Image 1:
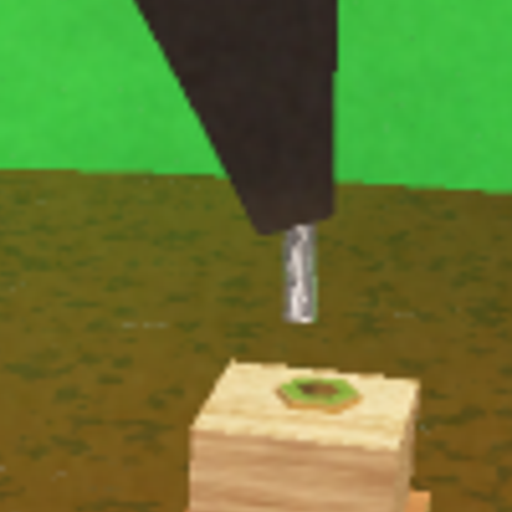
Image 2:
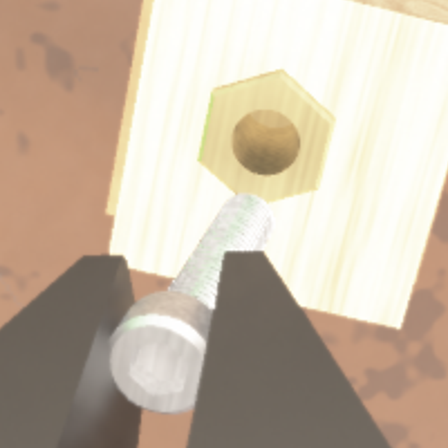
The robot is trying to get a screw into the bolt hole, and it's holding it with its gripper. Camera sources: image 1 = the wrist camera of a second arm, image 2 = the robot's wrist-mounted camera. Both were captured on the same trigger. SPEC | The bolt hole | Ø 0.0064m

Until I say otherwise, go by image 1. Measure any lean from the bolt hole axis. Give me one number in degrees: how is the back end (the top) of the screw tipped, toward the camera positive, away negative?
-9°
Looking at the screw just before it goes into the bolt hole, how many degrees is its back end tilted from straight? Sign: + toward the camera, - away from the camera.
-9°
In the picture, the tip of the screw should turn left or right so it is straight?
left
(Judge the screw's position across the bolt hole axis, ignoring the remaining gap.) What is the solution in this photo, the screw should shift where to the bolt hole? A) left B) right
B
